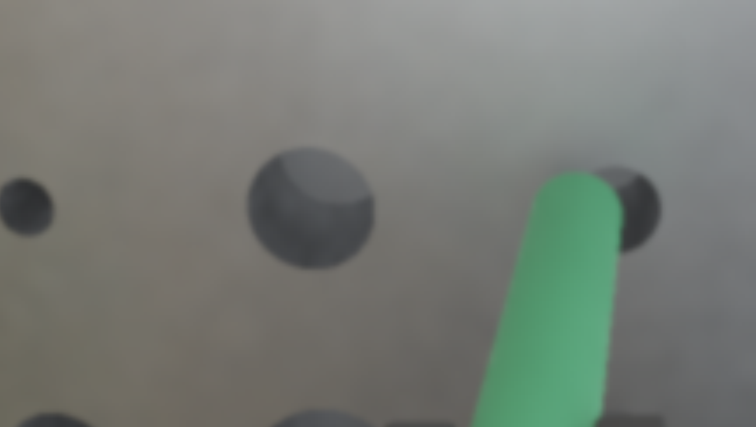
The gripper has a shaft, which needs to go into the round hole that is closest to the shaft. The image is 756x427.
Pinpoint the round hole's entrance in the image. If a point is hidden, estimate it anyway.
(614, 210)

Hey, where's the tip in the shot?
(576, 215)

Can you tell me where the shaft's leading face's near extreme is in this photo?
(571, 172)

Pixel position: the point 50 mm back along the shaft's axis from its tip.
(550, 352)

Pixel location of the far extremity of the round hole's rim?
(619, 254)

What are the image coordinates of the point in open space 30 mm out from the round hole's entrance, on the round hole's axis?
(624, 282)

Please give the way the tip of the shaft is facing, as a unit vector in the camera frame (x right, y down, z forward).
[0.06, -0.32, 0.95]

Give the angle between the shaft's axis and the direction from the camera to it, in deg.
21°

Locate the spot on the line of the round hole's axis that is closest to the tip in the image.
(617, 228)

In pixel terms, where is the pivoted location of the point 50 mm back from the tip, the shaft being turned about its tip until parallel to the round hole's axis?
(585, 352)

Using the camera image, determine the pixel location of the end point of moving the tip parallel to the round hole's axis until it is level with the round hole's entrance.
(575, 198)

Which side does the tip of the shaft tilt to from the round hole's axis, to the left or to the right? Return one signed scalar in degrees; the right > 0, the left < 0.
5

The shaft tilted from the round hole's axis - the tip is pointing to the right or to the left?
Right

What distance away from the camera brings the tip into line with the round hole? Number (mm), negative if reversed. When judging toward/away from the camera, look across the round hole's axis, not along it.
3

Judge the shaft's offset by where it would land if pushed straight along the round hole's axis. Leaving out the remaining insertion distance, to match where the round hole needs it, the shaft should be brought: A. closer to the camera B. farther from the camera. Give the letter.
B
